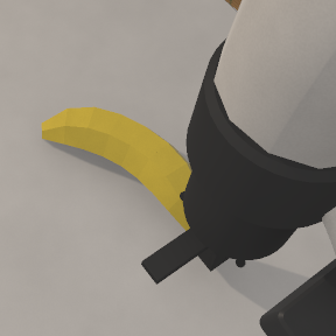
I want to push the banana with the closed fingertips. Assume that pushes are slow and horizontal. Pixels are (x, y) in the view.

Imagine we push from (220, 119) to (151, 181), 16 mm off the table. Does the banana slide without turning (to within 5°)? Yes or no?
No
